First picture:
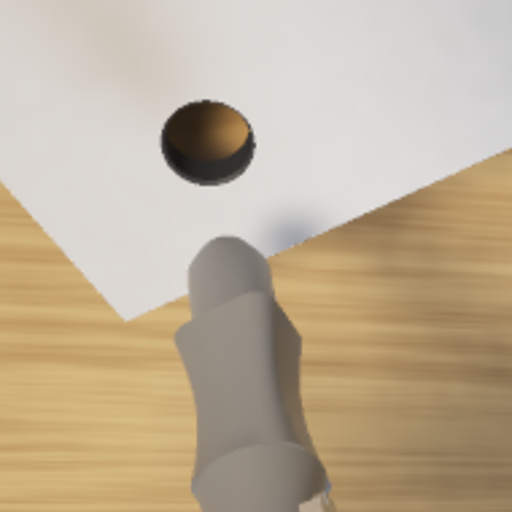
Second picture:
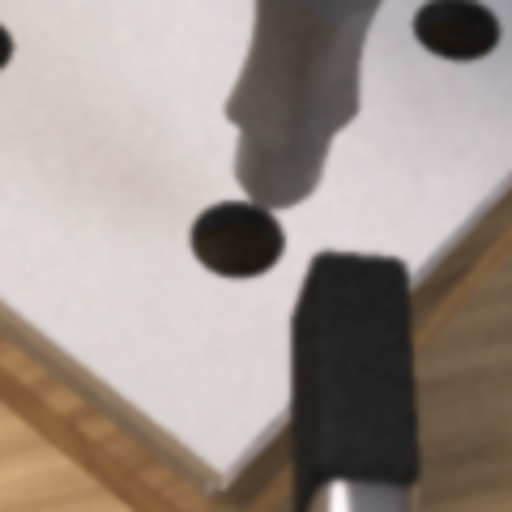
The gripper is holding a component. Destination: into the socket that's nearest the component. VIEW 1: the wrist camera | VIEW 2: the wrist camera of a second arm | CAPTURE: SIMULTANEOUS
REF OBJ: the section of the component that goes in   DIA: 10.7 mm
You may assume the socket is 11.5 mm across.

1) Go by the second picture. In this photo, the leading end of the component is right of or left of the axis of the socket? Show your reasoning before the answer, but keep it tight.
Tip at (273, 186), socket at (237, 239)
Gap along the axis ≈ 16.8 mm
Pushed straight in, it lands at (262, 263)
Its miss has a component of 27.6 px right
Scale that way ≈ 7.76 px/mm
Offset = 27.6 / 7.76 = 3.6 mm
=> right

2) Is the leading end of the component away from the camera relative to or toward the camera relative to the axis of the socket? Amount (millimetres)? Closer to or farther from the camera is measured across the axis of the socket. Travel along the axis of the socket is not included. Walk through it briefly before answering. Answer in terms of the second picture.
The second picture: tip at (273, 186), socket at (237, 239)
The first picture: tip at (226, 259), socket at (208, 145)
Let g be the gap along the axis, d the offset away from the second picture's camera, and s the offset to the right in the second picture
s ≈ 3.6 mm
In the second picture it looks 6.8 mm out along the axis: 0.57 g + 0.82 d - 0.01 s = 6.8
In the first picture it looks 13.3 mm out along the axis: 0.57 g - 0.72 d + 0.4 s = 13.3
Solving: g = 16.7 mm, d = -3.3 mm
=> toward, 3.3 mm

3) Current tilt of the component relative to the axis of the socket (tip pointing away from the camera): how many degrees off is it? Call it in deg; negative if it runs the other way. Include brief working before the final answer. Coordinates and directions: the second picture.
Tip at (273, 186)
30 mm back along its center line: (315, 10)
If it were straight, that would be at (298, 16)
The difference has a component of 8.0 px away from the camera
At about 7.14 px/mm, that's 8.0 / 7.14 = 1.1 mm
Its rear end leans asin(1.1 / 30) = 2° that way, so its tip points toward the camera
=> -2
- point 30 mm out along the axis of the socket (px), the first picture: (216, 305)
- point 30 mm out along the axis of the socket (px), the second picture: (255, 91)
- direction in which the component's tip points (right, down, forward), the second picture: [-0.05, 0.56, 0.83]
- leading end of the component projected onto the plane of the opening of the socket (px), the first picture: (221, 175)
